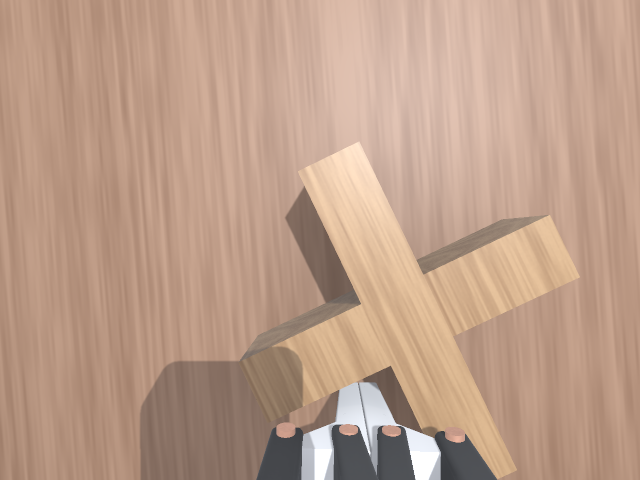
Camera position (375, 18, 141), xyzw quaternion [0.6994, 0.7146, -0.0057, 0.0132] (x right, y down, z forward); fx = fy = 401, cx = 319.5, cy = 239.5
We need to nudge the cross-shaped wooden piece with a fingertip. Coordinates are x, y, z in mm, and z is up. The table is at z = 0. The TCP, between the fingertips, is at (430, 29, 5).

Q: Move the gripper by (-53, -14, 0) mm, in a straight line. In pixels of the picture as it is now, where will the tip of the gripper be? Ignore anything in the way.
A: (321, 239)

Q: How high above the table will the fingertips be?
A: 5 mm

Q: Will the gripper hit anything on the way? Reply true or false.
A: true
